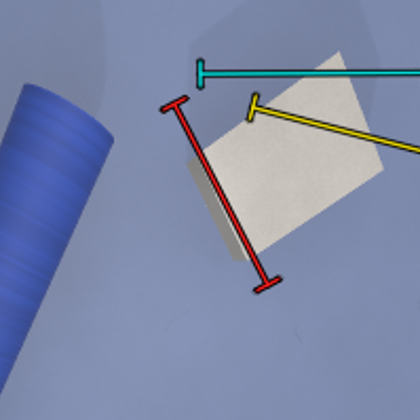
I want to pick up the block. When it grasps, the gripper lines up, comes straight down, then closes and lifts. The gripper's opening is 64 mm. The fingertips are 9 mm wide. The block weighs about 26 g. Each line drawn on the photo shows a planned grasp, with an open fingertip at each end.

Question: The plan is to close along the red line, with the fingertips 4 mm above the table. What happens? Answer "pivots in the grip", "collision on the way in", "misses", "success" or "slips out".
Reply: success
